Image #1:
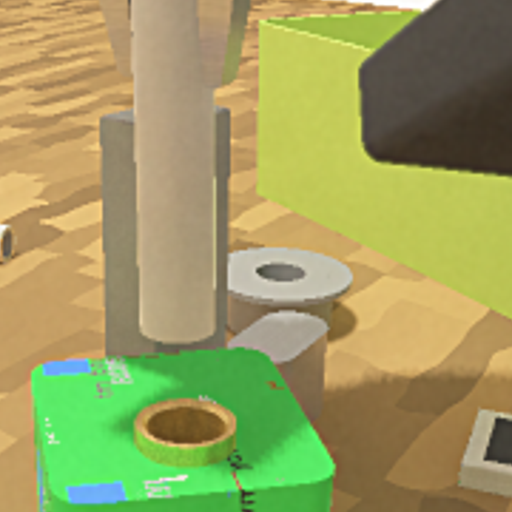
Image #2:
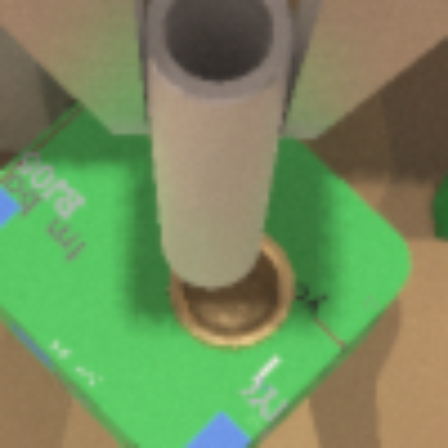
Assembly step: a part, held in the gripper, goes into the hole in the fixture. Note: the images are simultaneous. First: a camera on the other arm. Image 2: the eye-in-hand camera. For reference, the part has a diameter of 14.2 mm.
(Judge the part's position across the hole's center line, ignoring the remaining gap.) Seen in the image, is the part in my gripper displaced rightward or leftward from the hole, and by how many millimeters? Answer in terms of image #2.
Leftward, 4 mm
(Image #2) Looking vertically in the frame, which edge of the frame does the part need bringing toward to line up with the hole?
The bottom edge
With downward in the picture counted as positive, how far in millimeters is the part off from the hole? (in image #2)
-2 mm
